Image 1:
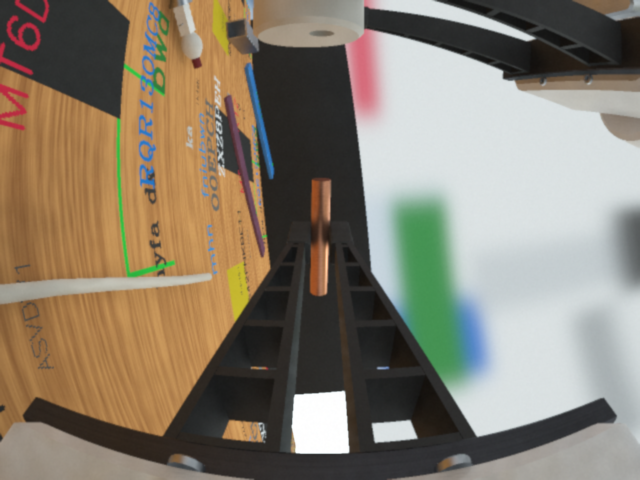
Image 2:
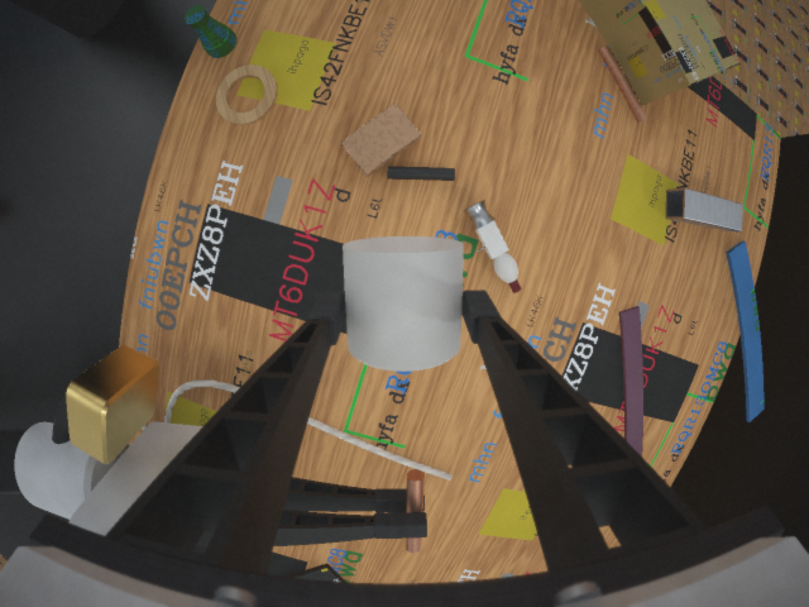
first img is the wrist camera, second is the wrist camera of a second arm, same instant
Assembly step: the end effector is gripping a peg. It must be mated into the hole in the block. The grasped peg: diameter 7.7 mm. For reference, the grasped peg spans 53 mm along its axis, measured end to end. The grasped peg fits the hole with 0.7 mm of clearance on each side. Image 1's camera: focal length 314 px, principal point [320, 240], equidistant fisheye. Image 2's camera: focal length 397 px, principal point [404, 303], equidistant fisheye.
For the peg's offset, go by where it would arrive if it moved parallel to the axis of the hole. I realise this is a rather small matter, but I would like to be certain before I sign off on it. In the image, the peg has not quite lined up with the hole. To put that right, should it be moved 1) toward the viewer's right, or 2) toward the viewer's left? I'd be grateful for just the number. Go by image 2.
2

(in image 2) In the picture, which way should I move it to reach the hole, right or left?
left
